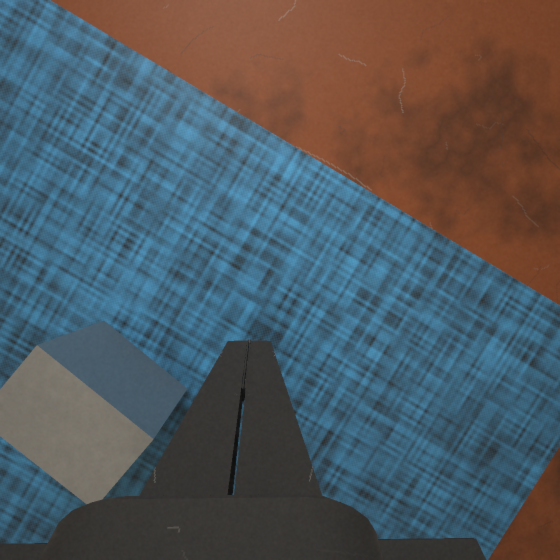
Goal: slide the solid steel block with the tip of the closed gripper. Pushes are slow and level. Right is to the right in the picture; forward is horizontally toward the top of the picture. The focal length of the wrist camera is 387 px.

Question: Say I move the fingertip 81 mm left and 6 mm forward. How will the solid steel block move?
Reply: It slides, and turns counterclockwise by about 30° (seen from above).
